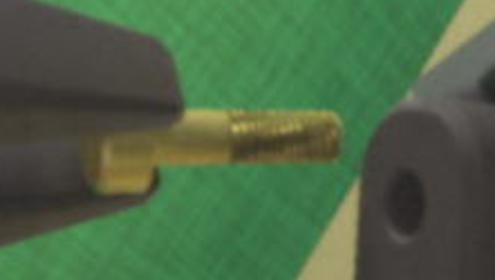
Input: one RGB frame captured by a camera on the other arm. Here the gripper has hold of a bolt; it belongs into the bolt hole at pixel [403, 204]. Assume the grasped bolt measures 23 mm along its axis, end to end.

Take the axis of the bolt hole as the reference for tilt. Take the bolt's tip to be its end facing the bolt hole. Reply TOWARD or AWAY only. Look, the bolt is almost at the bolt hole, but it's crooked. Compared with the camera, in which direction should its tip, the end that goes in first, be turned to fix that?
AWAY
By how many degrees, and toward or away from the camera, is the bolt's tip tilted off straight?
6 degrees, toward the camera.
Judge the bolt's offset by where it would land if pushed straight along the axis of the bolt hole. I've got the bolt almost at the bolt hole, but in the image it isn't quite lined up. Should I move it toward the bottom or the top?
bottom
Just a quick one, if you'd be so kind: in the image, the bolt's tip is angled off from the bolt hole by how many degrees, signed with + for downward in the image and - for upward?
-5°
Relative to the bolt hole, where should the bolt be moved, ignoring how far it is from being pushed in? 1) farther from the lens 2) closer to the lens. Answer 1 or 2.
2
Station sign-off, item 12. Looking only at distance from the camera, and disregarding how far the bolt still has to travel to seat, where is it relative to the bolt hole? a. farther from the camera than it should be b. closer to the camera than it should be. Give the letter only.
a
